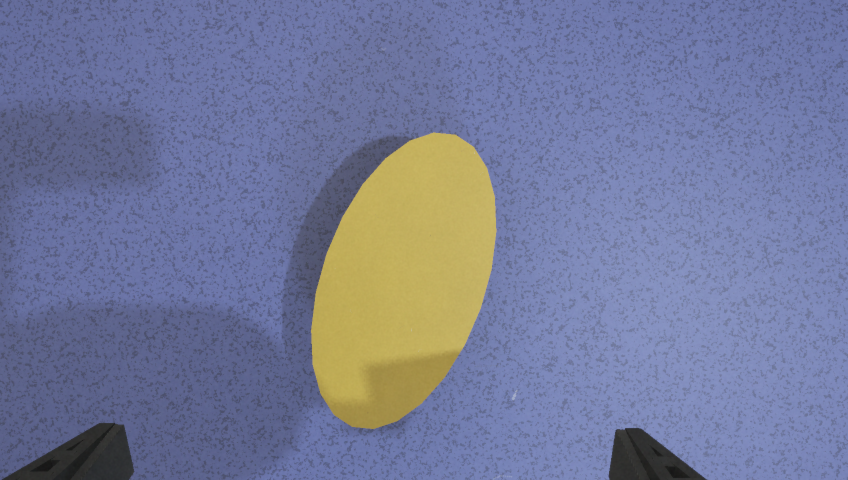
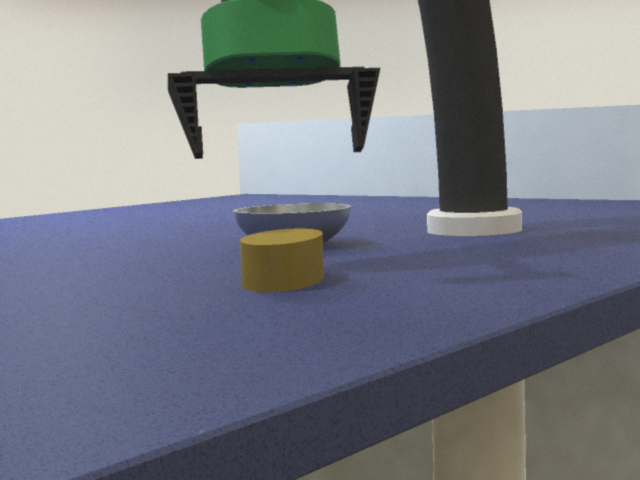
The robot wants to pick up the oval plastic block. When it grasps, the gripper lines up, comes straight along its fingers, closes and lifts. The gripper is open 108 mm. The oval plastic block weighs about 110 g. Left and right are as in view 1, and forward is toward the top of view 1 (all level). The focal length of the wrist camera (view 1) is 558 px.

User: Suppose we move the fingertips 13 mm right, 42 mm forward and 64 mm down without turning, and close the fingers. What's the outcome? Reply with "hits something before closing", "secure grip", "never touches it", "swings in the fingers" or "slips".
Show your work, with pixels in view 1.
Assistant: Open fingertips: (267, 253) and (585, 256)
Their height above the table: 22 mm
Way in: clear.
The fingers overlap it by 12 mm from their tips.
Width at the pads: 56 mm
Once gripped, the pads press on it about 10° from head-on.
Weight: about 110 g
Center of mass: (405, 277)
The pads can hold that.
Answer: secure grip

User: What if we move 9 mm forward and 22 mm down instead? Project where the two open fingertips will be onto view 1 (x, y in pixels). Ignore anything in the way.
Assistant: (174, 382) and (583, 386)
